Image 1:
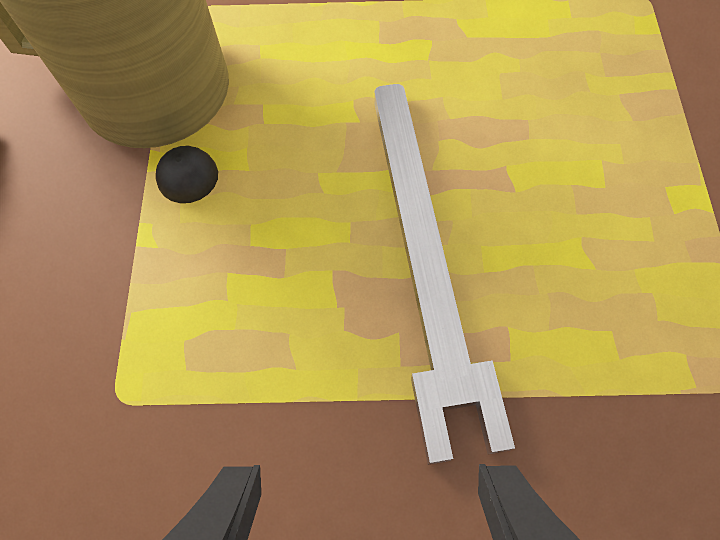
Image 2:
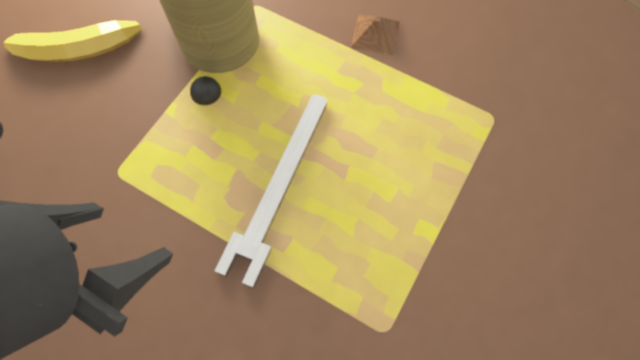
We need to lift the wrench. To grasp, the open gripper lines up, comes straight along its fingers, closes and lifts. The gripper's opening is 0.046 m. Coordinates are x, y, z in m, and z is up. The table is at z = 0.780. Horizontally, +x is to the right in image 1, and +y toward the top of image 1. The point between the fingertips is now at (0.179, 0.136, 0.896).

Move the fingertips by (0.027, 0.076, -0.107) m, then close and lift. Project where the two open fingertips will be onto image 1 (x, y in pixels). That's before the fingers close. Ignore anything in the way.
(378, 309) and (484, 308)

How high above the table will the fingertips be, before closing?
0.009 m

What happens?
It's held firmly, and lifts cleanly.

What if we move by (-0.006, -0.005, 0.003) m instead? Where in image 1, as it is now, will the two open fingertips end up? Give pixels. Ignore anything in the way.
(229, 502) and (455, 502)

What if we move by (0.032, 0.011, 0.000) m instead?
(408, 424) and (619, 423)

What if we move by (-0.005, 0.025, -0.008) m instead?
(254, 370) and (445, 369)

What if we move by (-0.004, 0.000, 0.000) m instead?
(243, 479) and (460, 478)

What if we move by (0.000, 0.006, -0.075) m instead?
(300, 473) and (438, 473)

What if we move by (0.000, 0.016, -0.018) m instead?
(278, 415) and (460, 414)
